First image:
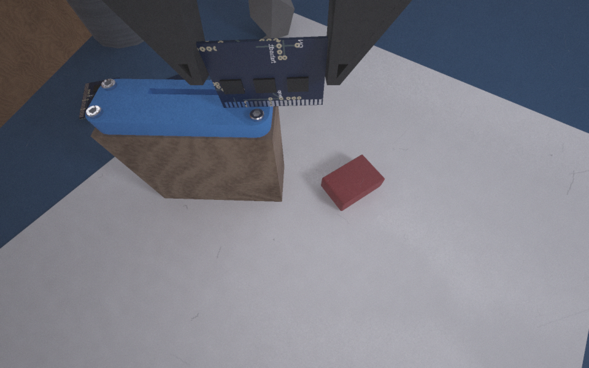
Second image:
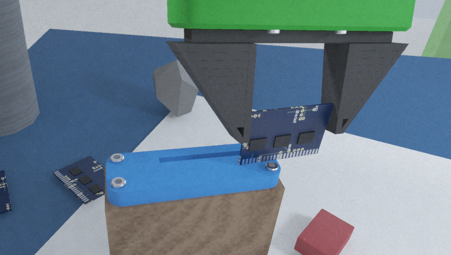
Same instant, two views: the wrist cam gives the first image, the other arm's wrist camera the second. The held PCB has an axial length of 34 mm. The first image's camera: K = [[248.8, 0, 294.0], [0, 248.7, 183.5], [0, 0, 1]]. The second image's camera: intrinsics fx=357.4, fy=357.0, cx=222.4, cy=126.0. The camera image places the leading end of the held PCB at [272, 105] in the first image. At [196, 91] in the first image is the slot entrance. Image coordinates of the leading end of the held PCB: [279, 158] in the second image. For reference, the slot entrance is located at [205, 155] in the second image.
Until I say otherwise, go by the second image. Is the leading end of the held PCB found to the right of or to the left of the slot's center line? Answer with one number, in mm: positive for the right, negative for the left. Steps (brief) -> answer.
Lower end at [279, 158], slot at [205, 155]
Gap along the axis ≈ 0.8 mm
Pushed straight in, it lands at [278, 159]
Its miss has a component of 72.9 px to the right
Scale that way ≈ 1.84 px/mm
Offset = 72.9 / 1.84 = 39.6 mm
Final answer: 39.6
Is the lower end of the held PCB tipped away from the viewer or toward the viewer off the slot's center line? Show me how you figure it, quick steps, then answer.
If it were straight, the held PCB would be seen about 54° from end-on
It's seen about 50° from end-on
Its top leans 54 - 50 = 4° toward the viewer, so its lower end points away from the viewer
Final answer: away
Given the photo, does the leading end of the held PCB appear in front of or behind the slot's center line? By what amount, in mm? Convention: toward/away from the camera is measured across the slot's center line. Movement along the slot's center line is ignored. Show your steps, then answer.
The second image: lower end at [279, 158], slot at [205, 155]
The first image: lower end at [272, 105], slot at [196, 91]
Let g be the gap along the axis, d the offset away from the second image's camera, and s the offset to the right in the second image
s ≈ 39.6 mm
In the second image it looks 2.2 mm out along the axis: 0.79 g + 0.61 d - 0.08 s = 2.2
In the first image it looks 29.8 mm across the axis (right is positive): 0.8 d + 0.59 s = 29.8
Solving: g = 0.6 mm, d = 8.0 mm
Final answer: behind, 8.0 mm
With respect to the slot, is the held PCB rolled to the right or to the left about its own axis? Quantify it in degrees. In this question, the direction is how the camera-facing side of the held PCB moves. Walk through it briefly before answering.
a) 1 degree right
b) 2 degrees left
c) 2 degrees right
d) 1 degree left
Across its lower end, its midline runs from [239, 164] to [316, 152]
Matched to the slot, that would run from [238, 163] to [316, 153]
So it's rolled about 2° to the right
Final answer: c
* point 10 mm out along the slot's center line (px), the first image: [188, 75]
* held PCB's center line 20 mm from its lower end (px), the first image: [266, 71]
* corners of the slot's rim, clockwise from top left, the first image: [149, 88], [245, 89], [244, 95], [147, 93]
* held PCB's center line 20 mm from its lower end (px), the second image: [286, 129]
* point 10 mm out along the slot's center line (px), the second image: [206, 140]
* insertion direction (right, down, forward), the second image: [-0.10, 0.83, 0.55]
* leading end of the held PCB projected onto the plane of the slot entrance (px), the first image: [273, 106]
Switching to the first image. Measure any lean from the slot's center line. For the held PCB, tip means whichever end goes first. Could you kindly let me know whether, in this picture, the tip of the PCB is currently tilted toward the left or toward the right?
The tip is tilted toward the right.
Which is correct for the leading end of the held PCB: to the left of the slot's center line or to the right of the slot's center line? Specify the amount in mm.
right, 33.6 mm
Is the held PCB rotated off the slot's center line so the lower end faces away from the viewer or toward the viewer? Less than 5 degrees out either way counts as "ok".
ok
